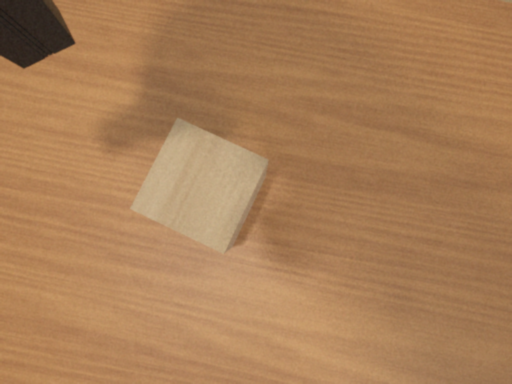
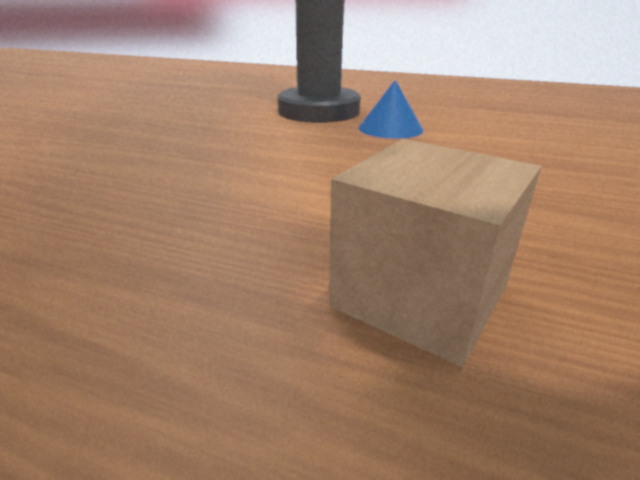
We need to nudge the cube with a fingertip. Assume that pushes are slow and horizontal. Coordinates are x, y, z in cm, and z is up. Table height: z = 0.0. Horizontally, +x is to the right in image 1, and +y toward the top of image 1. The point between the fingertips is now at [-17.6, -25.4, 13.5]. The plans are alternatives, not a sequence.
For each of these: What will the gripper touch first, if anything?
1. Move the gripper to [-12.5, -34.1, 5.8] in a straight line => Nothing
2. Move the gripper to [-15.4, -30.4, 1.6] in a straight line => The cube
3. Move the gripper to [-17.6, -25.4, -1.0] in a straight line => The cube
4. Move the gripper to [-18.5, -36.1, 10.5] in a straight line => Nothing
